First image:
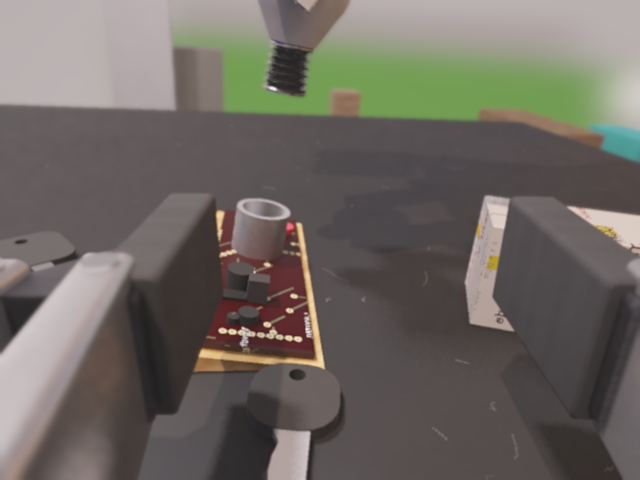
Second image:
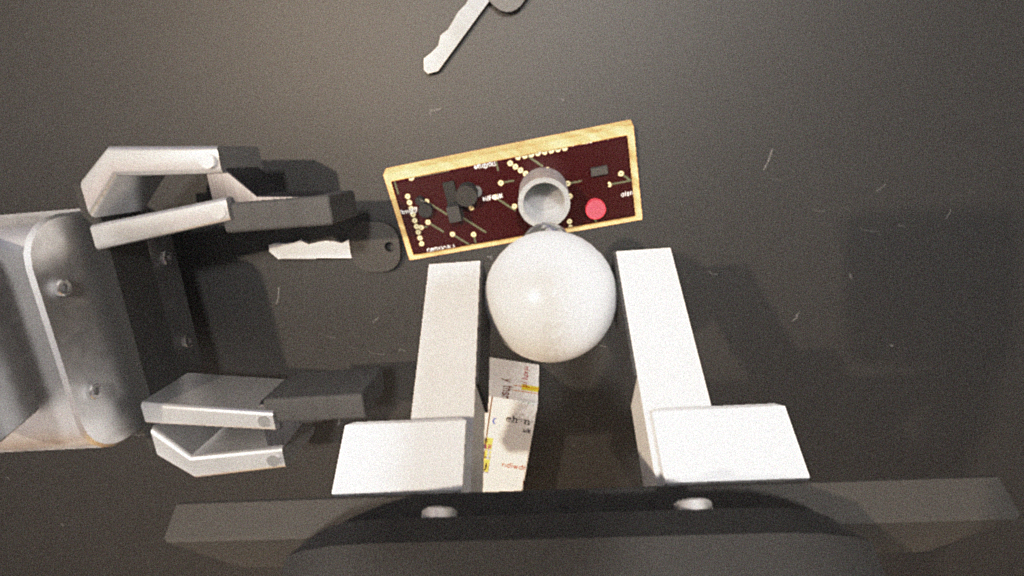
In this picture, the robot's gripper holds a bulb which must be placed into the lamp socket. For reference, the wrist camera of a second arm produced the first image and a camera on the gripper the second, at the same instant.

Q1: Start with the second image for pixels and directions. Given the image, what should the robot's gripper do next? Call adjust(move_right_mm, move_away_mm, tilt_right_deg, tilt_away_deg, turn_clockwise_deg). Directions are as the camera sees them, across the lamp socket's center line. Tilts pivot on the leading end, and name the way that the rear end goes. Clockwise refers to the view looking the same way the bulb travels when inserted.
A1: adjust(0.0, -0.1, 0, 0, 0)
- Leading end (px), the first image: (284, 91)
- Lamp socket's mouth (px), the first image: (264, 208)
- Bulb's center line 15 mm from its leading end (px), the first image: (293, 39)
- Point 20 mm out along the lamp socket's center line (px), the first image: (273, 151)
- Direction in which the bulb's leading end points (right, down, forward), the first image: [-0.21, 0.89, 0.40]
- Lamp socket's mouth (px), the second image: (544, 203)
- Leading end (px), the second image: (546, 244)
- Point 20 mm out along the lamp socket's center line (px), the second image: (545, 222)
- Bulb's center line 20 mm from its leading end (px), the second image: (548, 275)
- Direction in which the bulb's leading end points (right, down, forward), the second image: [0.04, -0.44, 0.90]
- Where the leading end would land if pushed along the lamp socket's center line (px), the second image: (544, 203)
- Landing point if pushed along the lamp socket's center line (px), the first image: (264, 208)
